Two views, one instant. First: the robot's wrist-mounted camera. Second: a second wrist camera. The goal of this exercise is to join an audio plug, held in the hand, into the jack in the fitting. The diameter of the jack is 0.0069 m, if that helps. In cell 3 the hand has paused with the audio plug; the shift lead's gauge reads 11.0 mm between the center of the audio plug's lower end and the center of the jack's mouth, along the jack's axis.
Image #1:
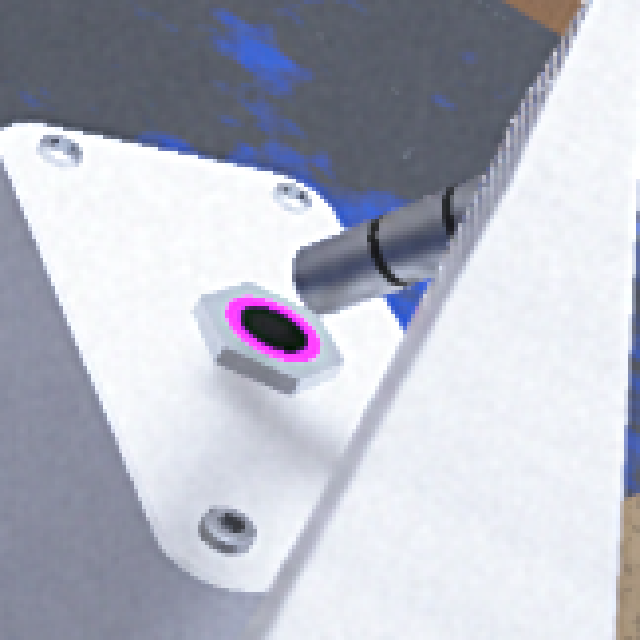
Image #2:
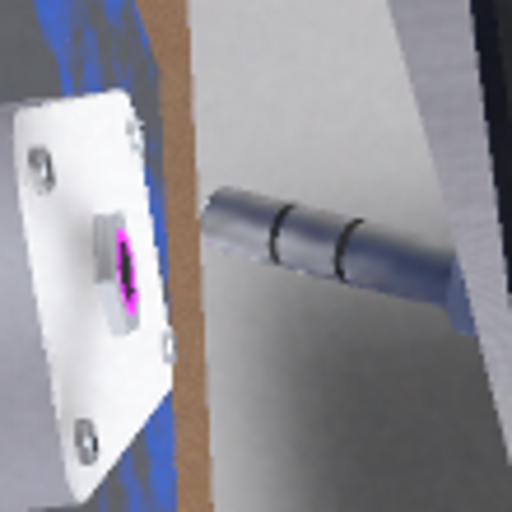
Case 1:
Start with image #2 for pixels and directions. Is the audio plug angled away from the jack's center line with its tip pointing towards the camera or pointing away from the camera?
Away

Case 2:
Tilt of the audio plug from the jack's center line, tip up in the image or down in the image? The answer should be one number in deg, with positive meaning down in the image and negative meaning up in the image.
-18

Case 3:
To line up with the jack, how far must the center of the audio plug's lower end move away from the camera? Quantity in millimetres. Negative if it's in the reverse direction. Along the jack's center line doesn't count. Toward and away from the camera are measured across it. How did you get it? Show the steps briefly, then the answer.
Image #2: tip at x=213, y=215, jack at x=125, y=271
Image #1: tip at x=309, y=284, jack at x=273, y=329
Let g be the gap along the axis, d the offset away from image #2's camera, and s the offset downward in image #2
s ≈ -4.5 mm
In image #2 it looks 9.1 mm out along the axis: 0.98 g + 0.18 d = 9.1
In image #1 it looks 0.7 mm across the axis (right is positive): -0.51 d + 0.86 s = 0.7
Solving: g = 10.9 mm, d = -9.0 mm
Final answer: 9.0

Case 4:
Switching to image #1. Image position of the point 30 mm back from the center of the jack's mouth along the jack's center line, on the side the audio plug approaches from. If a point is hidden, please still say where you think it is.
x=431, y=60

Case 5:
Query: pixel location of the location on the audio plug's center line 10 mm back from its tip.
x=403, y=247

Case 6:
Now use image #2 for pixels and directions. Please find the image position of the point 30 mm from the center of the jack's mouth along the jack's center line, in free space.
x=413, y=235

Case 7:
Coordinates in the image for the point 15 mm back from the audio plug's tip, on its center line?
x=339, y=247

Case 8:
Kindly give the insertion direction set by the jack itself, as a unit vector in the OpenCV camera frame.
[-0.99, 0.13, -0.04]

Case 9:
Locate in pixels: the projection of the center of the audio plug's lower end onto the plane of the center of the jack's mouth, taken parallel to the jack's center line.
x=102, y=229

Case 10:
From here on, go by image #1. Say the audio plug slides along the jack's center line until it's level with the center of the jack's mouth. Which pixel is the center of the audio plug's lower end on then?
x=250, y=384

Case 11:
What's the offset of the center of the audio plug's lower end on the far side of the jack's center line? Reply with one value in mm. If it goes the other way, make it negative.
-10.0
